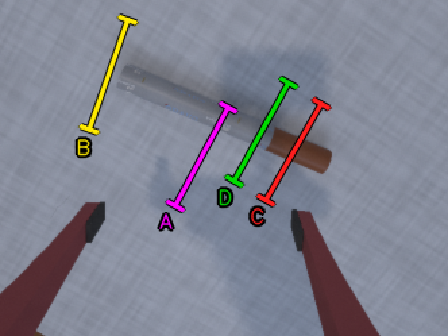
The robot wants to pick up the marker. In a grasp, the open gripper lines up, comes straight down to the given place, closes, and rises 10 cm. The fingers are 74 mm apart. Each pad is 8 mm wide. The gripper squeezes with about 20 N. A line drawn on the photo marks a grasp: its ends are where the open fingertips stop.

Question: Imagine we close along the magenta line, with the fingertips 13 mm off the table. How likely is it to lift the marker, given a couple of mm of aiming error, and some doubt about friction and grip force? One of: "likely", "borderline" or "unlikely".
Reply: unlikely
